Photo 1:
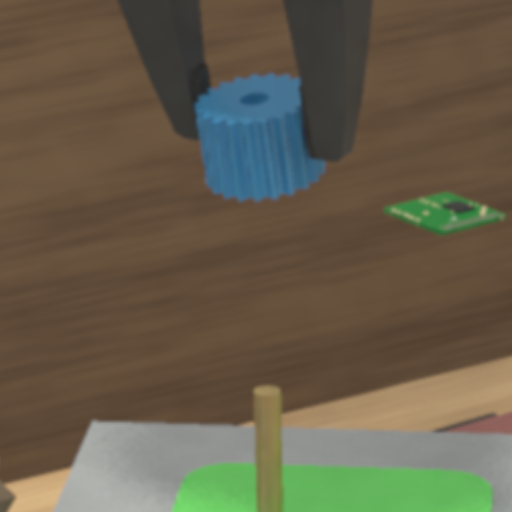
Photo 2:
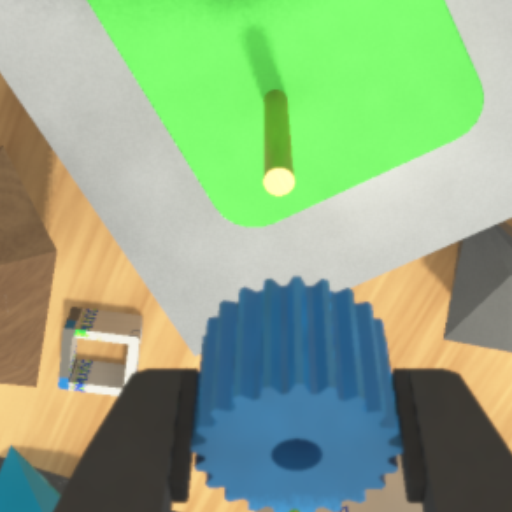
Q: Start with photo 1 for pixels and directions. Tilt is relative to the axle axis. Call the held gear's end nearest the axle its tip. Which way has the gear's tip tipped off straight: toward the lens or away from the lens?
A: Away from the lens, by 8°.

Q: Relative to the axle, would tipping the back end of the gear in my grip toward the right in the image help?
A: Yes

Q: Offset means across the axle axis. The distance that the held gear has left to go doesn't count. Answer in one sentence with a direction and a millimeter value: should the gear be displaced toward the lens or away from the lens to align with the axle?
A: It should be displaced 1 mm away from the lens.

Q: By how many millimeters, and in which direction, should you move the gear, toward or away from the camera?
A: 1 mm away from the camera

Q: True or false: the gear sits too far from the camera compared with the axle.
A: False

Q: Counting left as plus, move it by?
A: 1 mm
